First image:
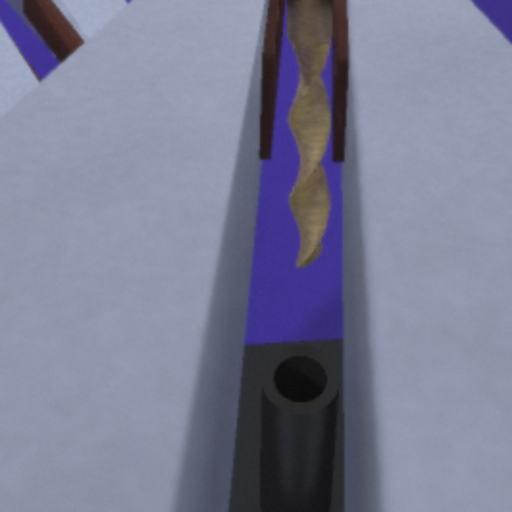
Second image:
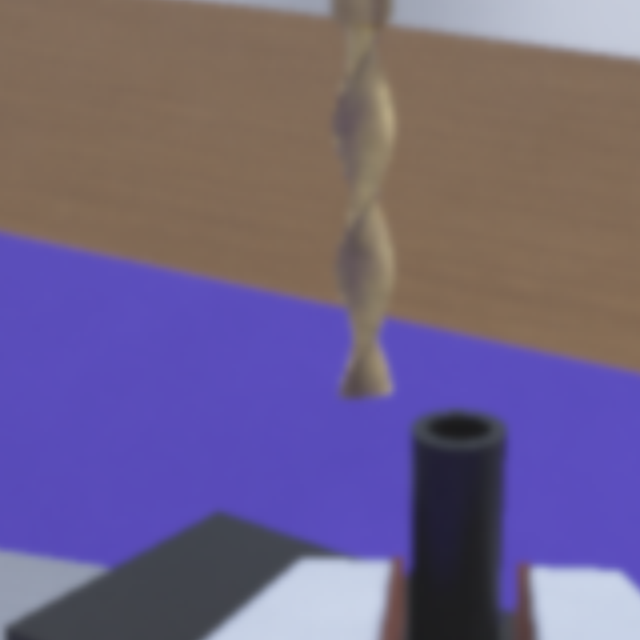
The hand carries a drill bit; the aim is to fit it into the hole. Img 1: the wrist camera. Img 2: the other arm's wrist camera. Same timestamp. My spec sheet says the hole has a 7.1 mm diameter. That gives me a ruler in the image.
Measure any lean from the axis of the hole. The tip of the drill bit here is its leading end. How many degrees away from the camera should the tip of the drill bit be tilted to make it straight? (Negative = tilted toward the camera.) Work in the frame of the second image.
-3°

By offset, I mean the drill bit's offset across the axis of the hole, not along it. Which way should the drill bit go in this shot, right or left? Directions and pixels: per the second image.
It should go right.

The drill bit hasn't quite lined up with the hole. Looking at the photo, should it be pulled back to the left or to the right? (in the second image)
It should be pulled back to the right.

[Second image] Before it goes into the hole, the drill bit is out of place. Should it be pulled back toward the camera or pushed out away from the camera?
Pushed out

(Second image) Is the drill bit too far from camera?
No

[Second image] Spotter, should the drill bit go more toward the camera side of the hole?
No
